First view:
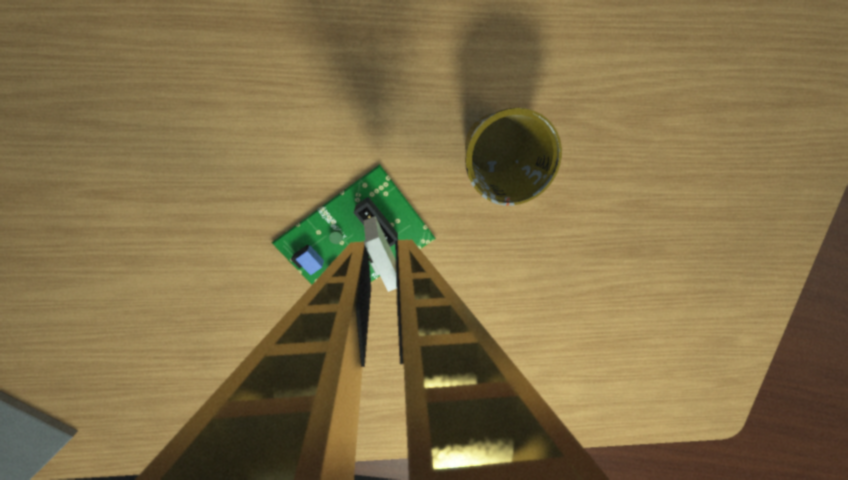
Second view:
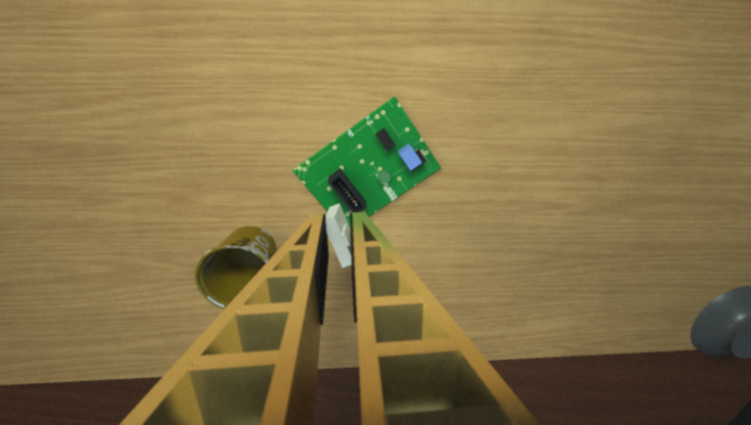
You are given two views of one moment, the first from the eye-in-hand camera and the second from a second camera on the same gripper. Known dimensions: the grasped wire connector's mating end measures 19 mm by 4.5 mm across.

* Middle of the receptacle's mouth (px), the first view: [376, 227]
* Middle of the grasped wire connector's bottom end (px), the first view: [379, 239]
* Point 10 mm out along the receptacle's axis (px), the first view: [375, 236]
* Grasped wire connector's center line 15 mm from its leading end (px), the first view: [382, 259]
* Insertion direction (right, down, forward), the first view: [-0.09, -0.39, 0.92]
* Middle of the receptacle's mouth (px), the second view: [347, 195]
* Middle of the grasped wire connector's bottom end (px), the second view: [343, 225]
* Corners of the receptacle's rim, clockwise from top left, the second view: [331, 182], [339, 176], [363, 207], [355, 212]
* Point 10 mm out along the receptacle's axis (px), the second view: [347, 202]
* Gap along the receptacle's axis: 24 mm
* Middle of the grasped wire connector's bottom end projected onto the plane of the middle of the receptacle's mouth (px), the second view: [343, 203]
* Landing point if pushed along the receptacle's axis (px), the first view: [380, 217]
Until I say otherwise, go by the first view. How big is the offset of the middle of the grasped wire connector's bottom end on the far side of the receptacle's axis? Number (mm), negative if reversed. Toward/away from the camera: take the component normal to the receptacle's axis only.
-5
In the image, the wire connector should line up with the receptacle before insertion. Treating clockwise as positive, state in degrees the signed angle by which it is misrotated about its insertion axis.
+15°
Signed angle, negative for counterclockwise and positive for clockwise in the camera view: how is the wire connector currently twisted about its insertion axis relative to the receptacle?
15°
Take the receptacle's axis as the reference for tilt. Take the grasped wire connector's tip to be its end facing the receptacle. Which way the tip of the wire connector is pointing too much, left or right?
It points too much to the left.
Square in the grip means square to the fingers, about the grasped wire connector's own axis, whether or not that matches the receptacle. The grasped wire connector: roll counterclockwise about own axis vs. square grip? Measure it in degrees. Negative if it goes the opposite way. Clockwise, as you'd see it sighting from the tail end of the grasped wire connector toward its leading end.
+19
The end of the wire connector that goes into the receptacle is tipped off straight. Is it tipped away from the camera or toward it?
toward
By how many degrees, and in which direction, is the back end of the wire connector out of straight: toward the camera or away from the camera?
4°, away from the camera
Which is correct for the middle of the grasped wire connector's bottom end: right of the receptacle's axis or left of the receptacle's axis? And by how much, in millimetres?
Right, 2 mm
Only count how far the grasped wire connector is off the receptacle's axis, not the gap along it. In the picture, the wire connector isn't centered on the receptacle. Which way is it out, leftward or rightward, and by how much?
Rightward, 2 mm
